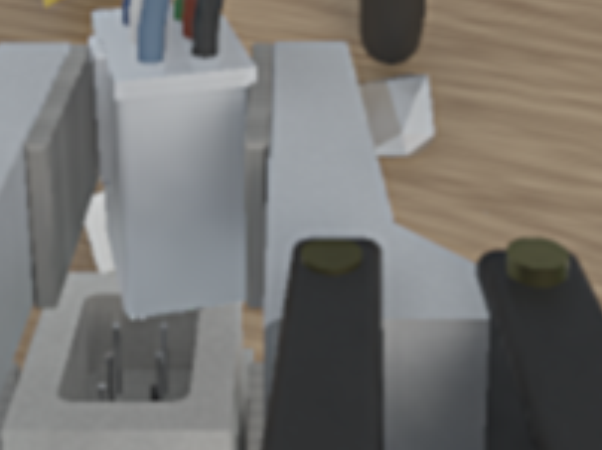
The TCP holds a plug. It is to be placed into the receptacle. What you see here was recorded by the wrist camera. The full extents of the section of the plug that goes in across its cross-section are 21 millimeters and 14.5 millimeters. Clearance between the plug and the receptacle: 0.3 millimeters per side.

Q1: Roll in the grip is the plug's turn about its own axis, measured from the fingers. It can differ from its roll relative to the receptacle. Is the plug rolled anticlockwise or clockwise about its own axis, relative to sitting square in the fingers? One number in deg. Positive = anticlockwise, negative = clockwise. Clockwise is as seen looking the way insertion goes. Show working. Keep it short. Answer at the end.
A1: Across its leading end, its midline runs from [114, 270] to [235, 253]
Square in the fingers, that would run from [115, 262] to [236, 261]
So it's rolled about 15° anticlockwise
=> +15
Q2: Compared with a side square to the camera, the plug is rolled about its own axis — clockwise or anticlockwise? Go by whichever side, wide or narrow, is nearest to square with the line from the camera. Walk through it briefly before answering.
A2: Across its leading end, its midline runs from [114, 270] to [235, 253]
Square to the camera, that would run from [114, 265] to [236, 258]
So it's rolled about 9° anticlockwise
=> anticlockwise
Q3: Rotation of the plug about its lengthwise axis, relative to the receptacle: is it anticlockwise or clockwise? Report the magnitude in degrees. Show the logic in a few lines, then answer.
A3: Across its leading end, its midline runs from [114, 270] to [235, 253]
Matched to the receptacle, that would run from [115, 262] to [236, 261]
So it's rolled about 15° anticlockwise
=> 15° anticlockwise
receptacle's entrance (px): [133, 343]
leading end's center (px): [175, 262]
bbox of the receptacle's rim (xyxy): [54, 293, 202, 401]
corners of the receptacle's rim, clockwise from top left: [85, 293], [202, 293], [189, 401], [54, 401]
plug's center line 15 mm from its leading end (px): [172, 146]
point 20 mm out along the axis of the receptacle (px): [127, 193]
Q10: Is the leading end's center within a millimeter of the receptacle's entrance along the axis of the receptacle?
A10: no
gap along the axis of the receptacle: 10.9 mm
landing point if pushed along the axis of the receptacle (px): [178, 342]
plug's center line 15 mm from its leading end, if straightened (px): [172, 146]
